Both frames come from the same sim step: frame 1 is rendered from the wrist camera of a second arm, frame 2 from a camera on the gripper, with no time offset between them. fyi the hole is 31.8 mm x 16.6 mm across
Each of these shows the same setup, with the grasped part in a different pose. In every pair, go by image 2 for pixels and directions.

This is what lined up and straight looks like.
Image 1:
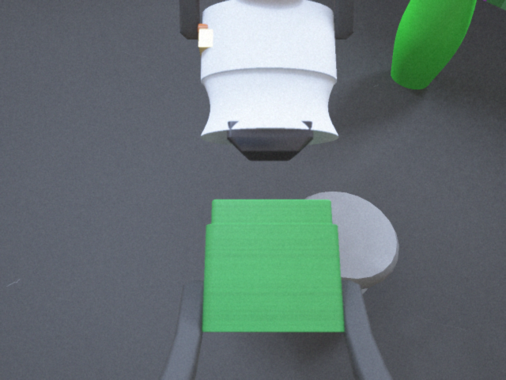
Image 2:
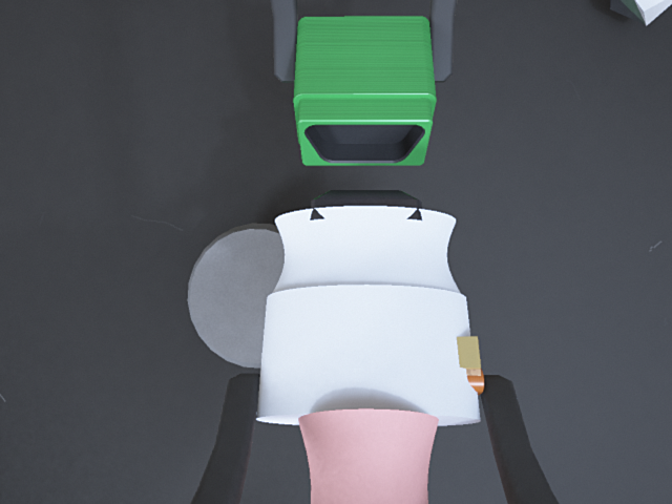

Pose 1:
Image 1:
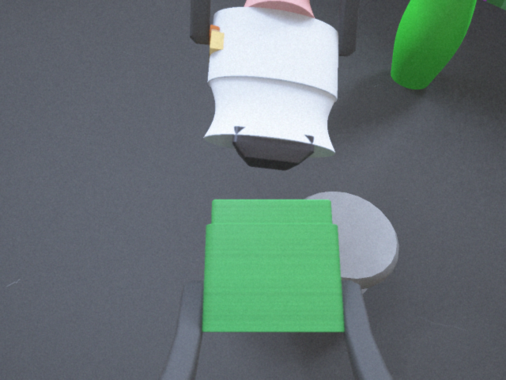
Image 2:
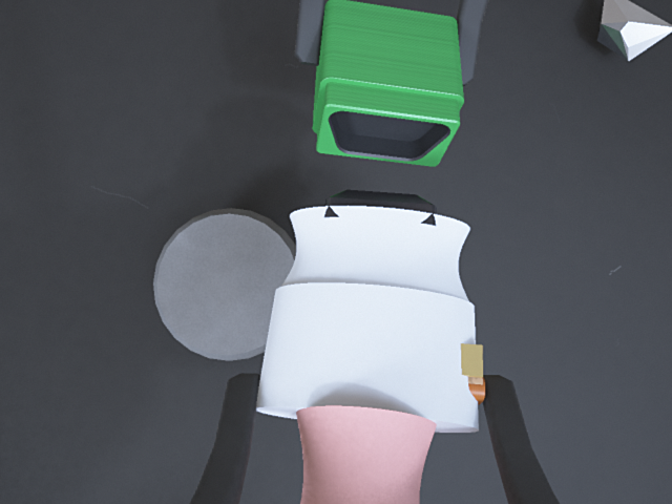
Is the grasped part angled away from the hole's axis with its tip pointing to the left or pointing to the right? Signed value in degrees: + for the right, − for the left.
3

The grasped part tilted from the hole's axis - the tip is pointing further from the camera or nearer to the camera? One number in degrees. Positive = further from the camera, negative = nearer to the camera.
1

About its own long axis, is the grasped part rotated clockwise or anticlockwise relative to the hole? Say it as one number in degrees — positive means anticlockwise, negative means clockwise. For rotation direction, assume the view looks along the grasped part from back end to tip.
10

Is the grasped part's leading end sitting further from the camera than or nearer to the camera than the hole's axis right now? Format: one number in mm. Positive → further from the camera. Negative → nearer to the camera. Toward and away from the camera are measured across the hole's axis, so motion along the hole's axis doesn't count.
4.9
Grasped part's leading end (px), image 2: (380, 201)
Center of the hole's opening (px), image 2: (385, 138)

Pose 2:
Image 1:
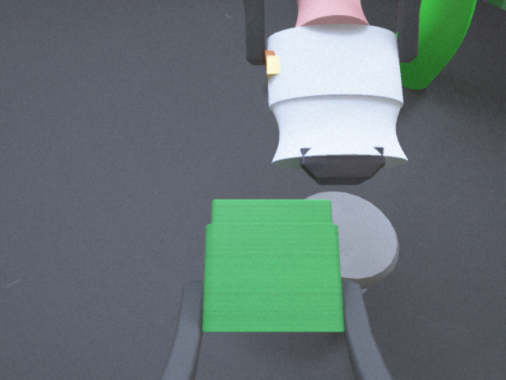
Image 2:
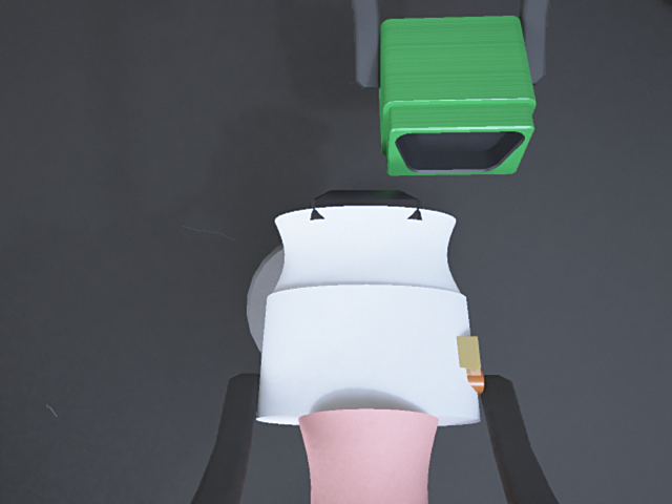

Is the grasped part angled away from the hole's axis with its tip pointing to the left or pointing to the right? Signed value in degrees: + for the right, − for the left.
0

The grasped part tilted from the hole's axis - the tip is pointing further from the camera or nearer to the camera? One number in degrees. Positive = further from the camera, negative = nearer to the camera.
0

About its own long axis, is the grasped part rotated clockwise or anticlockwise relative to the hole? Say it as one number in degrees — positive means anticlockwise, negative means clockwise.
-1

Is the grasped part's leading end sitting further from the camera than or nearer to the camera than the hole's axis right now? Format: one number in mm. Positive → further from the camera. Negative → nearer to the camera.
2.2
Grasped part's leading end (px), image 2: (364, 199)
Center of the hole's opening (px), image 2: (456, 153)

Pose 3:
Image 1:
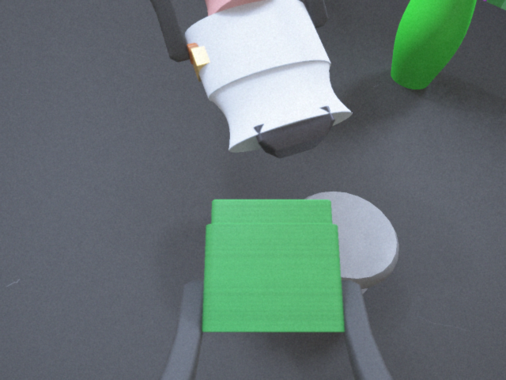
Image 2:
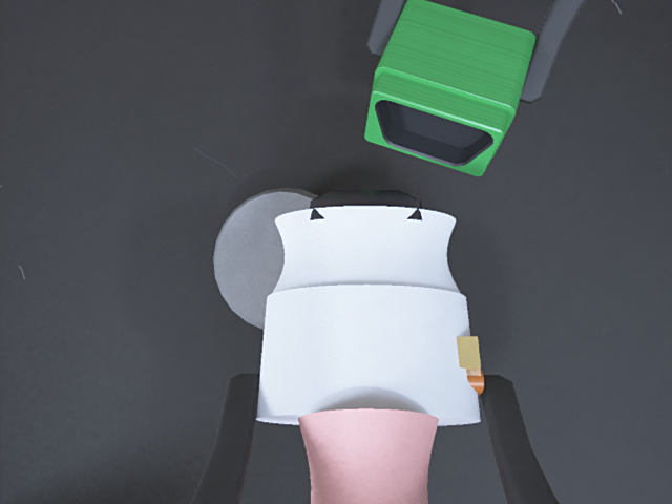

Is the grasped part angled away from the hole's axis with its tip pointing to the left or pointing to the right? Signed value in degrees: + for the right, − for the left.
-19

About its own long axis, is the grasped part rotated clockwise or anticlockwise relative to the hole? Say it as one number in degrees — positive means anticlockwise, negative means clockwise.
4

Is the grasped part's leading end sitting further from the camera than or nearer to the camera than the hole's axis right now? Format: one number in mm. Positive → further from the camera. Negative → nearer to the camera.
5.4
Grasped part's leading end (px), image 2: (364, 199)
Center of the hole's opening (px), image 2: (429, 136)
